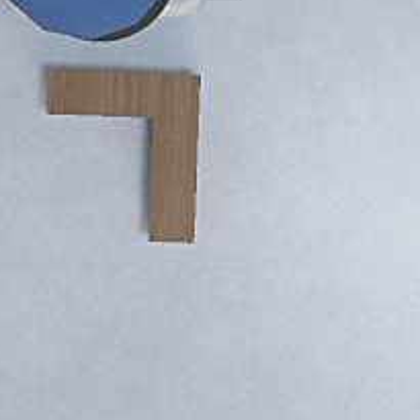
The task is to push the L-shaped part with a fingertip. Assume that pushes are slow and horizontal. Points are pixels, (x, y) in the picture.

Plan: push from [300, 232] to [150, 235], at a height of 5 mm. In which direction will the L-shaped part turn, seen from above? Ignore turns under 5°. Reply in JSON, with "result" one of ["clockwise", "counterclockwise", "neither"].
{"result": "clockwise"}
